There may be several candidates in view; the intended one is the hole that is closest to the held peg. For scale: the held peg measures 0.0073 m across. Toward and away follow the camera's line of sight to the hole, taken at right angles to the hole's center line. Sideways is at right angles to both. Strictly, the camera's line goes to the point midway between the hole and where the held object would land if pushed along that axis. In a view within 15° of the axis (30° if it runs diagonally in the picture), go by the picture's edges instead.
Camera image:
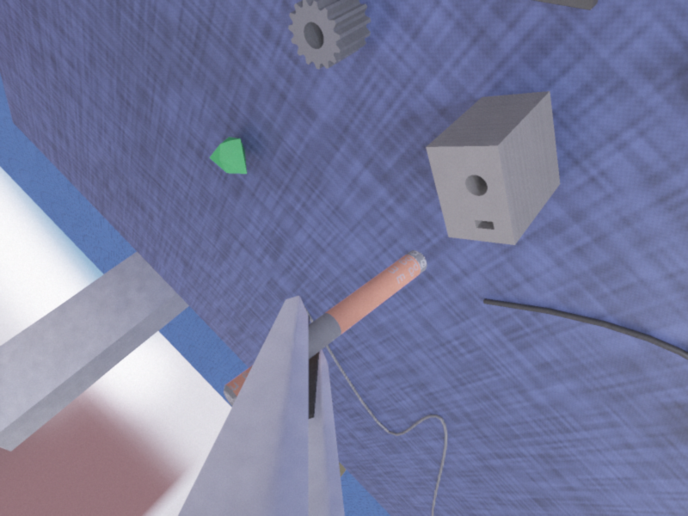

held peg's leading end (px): x=419, y=259
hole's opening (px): x=476, y=185
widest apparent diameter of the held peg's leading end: 18 px
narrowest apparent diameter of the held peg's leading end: 11 px
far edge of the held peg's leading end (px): x=415, y=263
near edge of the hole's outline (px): x=482, y=178
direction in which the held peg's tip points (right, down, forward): [0.72, -0.48, 0.51]
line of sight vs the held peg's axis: 52°
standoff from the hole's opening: 41.6 mm
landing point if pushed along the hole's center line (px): x=480, y=191
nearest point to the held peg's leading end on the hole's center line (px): x=414, y=252
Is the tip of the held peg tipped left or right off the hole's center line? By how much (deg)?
right, 9°
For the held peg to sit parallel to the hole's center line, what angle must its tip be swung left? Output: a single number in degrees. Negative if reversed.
9
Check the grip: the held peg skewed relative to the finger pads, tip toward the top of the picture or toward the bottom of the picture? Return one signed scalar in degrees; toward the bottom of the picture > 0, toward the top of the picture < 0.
0
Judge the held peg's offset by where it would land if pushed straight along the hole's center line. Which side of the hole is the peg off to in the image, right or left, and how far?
Right, 2.5 mm
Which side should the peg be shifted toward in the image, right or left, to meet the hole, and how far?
Left, 2.5 mm
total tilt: 9°
